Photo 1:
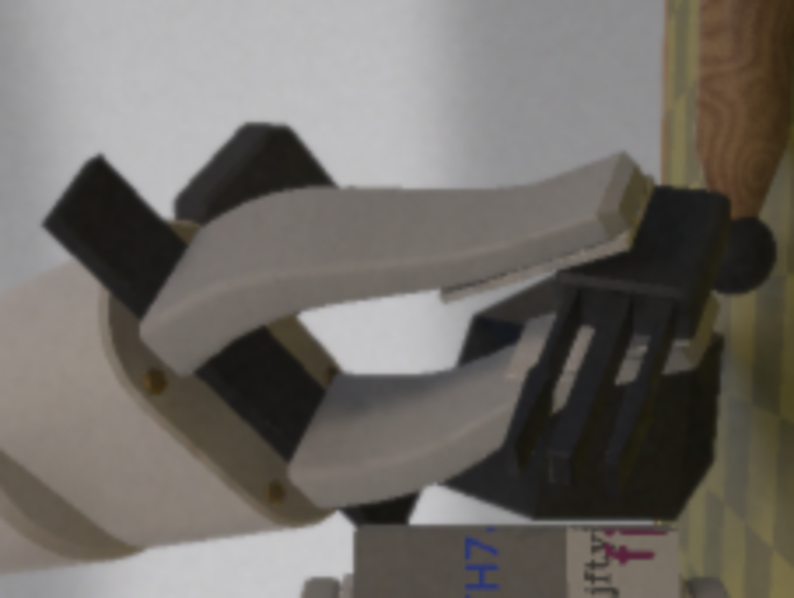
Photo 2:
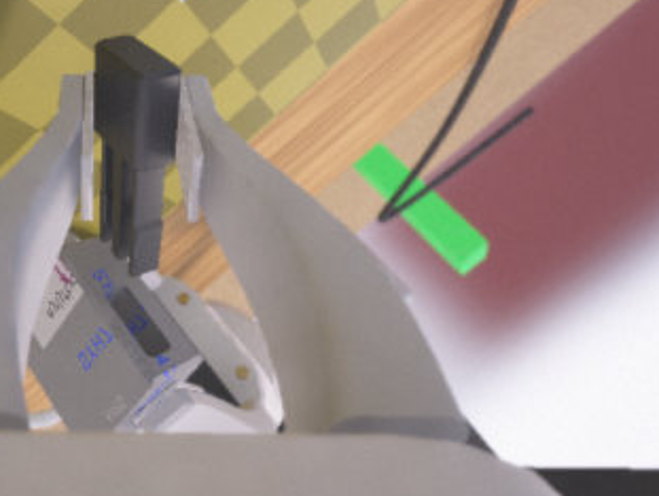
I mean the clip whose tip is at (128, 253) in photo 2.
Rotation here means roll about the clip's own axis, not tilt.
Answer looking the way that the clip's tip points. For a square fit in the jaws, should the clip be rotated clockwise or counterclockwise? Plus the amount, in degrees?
Clockwise, 27°
